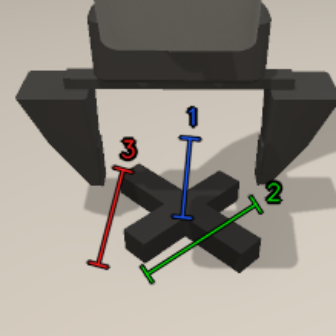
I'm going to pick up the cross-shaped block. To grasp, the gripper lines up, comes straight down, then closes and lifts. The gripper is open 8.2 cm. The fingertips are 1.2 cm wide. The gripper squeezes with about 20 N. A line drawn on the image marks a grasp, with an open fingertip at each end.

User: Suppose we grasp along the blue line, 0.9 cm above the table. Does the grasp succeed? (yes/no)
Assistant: no
